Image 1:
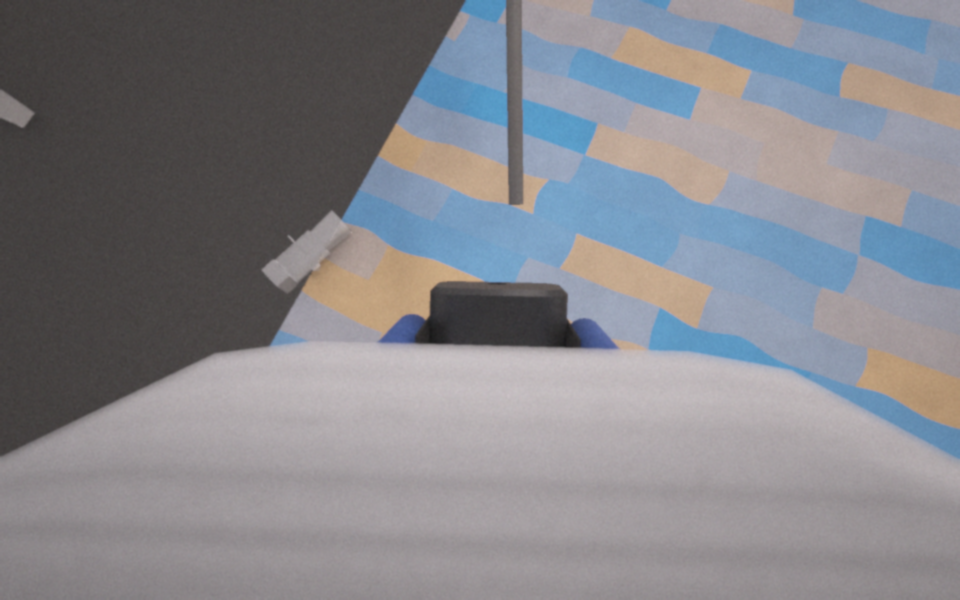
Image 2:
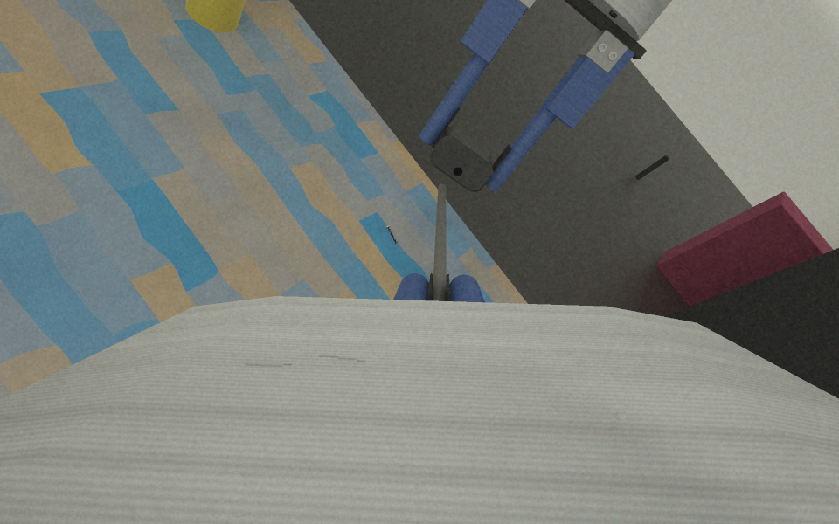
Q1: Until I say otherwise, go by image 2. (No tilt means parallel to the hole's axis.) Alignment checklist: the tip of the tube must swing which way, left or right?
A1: right
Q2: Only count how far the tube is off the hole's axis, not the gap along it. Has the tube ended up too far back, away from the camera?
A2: Yes
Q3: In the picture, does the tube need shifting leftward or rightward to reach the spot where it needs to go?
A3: It needs shifting rightward.
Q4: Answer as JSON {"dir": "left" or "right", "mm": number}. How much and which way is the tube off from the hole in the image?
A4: {"dir": "left", "mm": 9}
